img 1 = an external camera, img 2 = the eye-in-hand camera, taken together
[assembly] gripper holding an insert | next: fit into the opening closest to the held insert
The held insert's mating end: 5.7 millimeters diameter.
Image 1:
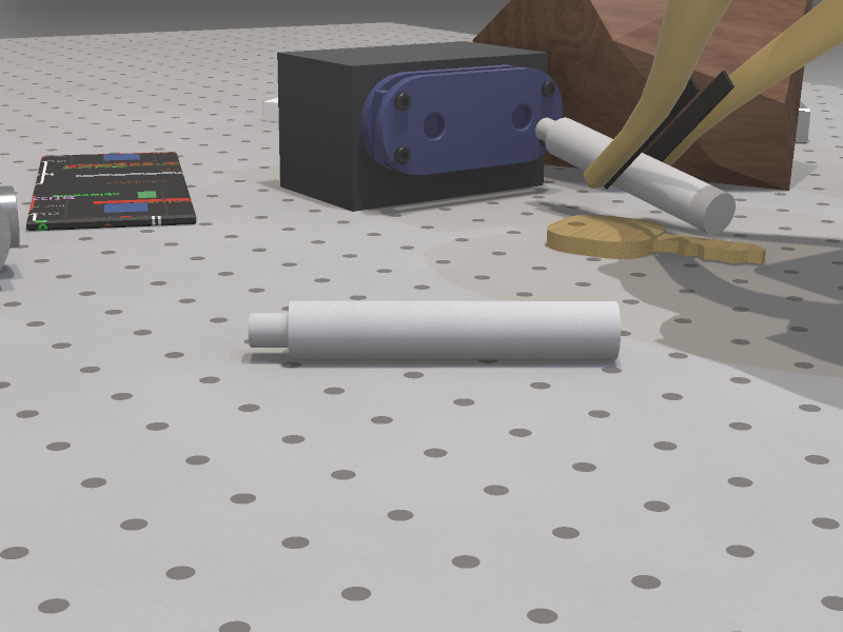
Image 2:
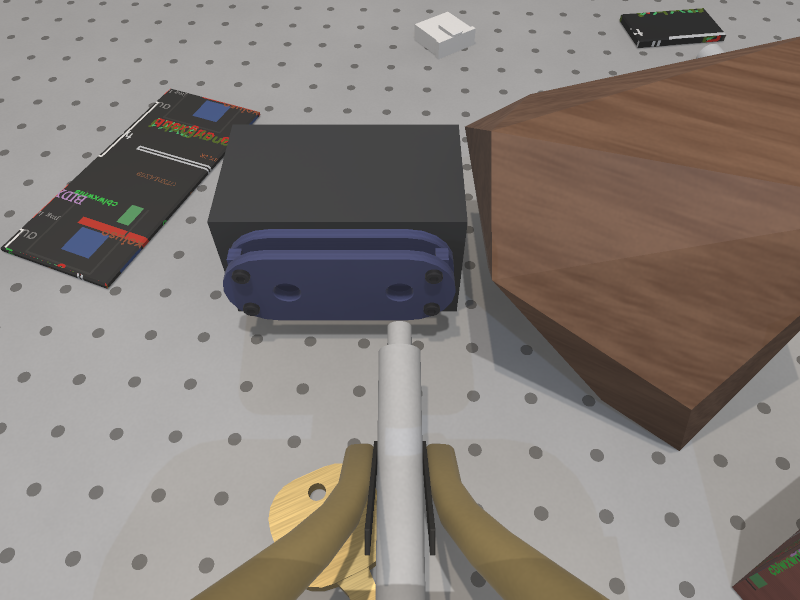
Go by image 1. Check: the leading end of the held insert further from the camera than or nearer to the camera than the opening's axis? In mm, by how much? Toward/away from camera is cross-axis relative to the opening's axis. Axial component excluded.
0.3 mm further

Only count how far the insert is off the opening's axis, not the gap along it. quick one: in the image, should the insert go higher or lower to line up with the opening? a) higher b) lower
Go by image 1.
a

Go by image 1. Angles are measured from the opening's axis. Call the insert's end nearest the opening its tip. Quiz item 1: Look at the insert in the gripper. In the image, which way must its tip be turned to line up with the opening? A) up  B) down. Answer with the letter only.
B

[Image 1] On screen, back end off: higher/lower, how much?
Lower, 10°

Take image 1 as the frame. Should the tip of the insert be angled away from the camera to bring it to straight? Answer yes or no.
yes

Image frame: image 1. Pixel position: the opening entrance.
[522, 117]

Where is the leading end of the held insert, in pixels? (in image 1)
[543, 128]

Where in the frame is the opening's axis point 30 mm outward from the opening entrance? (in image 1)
[602, 133]

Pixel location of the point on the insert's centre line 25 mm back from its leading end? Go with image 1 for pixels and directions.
[610, 161]

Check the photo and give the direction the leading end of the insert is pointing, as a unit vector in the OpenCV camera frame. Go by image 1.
[-0.57, -0.41, 0.72]

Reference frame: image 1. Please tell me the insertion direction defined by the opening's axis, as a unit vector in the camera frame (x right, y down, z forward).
[-0.57, -0.24, 0.78]

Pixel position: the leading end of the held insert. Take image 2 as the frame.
[399, 325]

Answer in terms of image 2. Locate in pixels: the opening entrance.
[399, 292]

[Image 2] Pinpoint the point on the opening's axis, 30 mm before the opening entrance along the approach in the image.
[399, 404]

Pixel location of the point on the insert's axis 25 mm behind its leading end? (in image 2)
[399, 430]

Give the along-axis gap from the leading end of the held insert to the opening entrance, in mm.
8.7

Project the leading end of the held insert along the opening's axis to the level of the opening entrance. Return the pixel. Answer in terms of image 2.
[399, 296]

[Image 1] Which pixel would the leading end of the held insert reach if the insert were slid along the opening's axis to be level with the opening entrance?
[521, 123]

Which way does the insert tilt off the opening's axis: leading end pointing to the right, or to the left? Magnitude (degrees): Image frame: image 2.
0 deg
